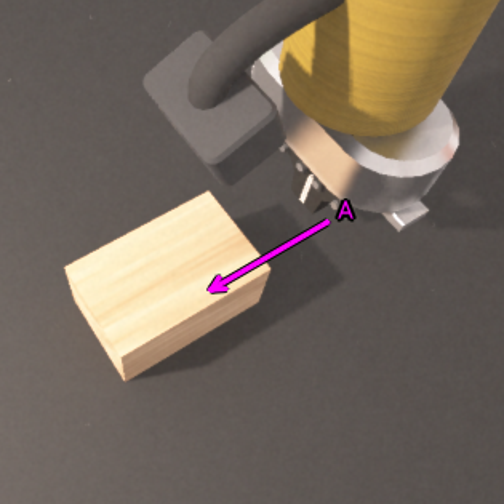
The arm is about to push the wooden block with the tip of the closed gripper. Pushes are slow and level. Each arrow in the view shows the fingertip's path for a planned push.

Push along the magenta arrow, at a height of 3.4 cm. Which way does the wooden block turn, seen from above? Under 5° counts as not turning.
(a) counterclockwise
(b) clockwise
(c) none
b

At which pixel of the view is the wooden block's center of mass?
(167, 285)
